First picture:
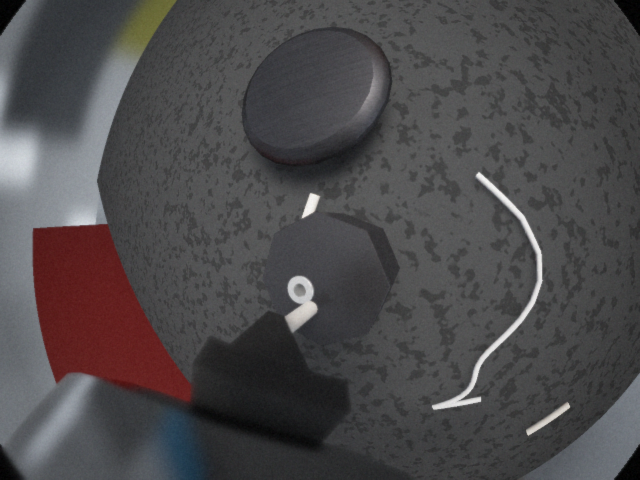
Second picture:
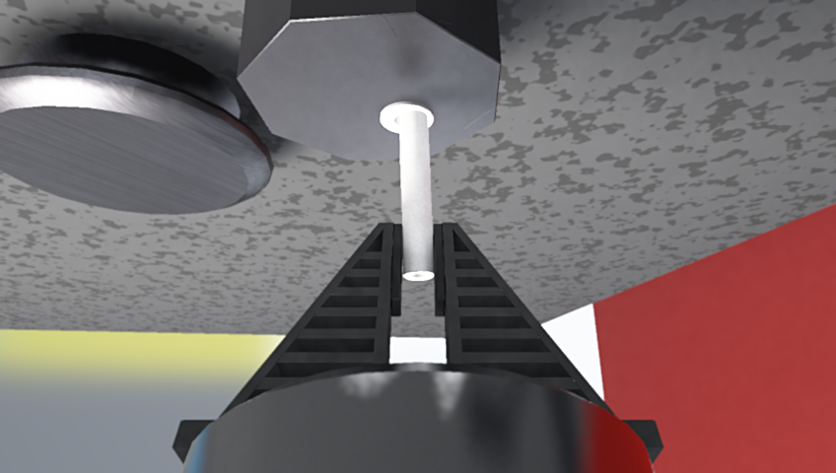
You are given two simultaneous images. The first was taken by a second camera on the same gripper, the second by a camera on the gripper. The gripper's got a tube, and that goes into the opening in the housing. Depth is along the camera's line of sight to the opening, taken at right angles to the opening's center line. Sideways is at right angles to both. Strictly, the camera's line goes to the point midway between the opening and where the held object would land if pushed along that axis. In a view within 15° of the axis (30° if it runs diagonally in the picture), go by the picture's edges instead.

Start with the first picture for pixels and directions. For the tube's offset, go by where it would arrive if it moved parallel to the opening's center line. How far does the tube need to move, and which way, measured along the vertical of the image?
11.6 mm toward the top

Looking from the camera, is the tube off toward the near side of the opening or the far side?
Near side
